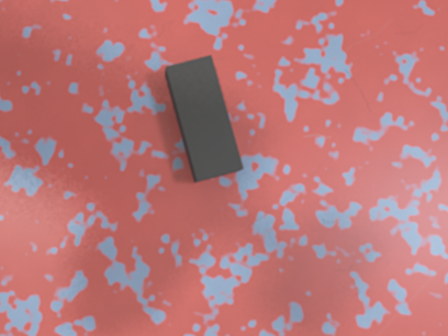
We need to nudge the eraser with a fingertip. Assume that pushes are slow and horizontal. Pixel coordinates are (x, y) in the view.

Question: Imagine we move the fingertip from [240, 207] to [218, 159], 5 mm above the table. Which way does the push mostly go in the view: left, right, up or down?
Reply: up

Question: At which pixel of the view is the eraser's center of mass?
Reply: [202, 120]

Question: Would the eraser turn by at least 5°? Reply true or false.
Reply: false
